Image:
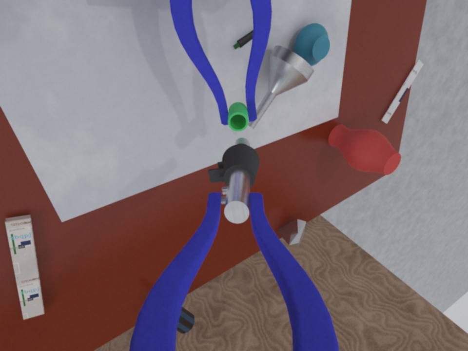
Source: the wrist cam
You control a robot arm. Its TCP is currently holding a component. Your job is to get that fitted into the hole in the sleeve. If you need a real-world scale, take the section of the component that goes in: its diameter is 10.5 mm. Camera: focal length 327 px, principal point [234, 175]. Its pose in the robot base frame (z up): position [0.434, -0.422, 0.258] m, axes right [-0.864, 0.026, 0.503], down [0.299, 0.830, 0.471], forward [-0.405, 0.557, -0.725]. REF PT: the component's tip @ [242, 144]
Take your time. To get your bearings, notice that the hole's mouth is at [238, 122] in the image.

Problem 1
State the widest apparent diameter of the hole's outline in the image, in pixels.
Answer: 16 px
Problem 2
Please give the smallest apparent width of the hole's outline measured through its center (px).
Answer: 15 px
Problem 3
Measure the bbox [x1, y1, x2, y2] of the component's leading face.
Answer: [235, 137, 249, 150]
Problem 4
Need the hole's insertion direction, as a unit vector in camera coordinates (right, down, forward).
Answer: [0.01, -0.52, 0.85]
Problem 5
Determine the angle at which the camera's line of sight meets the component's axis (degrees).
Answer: 24°
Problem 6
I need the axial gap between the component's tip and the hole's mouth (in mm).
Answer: 12.9 mm
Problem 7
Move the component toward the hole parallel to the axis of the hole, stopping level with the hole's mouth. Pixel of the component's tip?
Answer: [241, 136]
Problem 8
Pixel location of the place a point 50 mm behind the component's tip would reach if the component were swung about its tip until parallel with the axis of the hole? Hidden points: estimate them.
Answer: [243, 181]
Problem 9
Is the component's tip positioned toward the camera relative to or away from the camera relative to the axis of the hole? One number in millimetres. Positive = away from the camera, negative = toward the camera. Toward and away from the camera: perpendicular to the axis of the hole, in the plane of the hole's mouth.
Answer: 11.6
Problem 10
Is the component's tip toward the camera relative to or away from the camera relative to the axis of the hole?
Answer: away
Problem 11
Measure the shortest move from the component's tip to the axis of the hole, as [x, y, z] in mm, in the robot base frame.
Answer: [2.0, -11.6, -1.8]
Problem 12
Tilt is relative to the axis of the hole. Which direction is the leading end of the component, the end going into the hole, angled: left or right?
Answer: right
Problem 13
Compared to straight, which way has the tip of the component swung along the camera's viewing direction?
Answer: Away from the camera
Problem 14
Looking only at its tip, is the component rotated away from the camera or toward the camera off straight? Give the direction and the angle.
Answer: Away from the camera, 2°
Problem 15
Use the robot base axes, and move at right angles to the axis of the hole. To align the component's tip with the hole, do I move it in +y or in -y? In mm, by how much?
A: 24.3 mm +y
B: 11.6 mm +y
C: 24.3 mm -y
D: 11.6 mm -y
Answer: D
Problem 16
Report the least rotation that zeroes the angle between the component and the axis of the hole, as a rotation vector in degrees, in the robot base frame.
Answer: [-1, -3, 1]
